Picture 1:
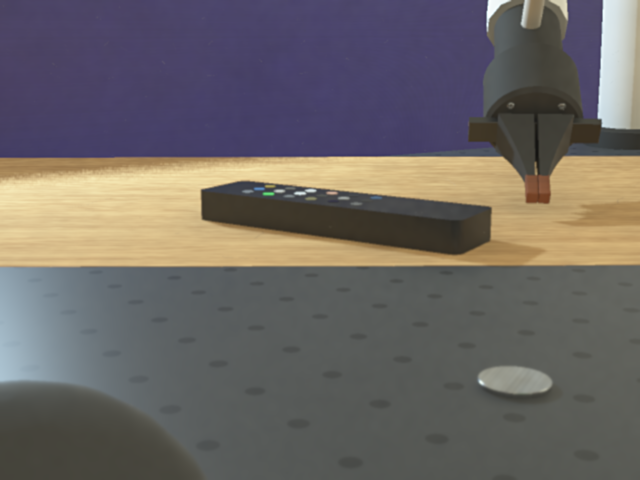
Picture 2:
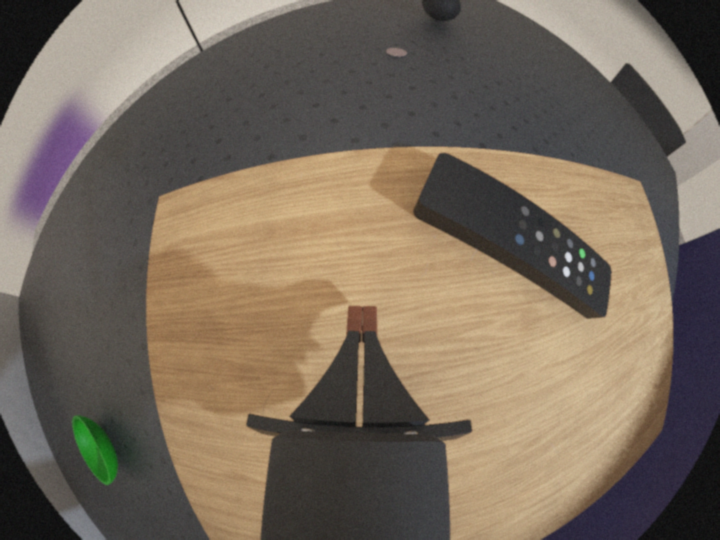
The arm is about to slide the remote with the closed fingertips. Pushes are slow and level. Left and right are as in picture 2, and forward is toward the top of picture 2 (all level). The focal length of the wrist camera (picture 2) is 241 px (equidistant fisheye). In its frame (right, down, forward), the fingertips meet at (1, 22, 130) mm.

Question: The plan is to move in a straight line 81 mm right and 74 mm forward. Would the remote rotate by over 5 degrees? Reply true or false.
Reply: true
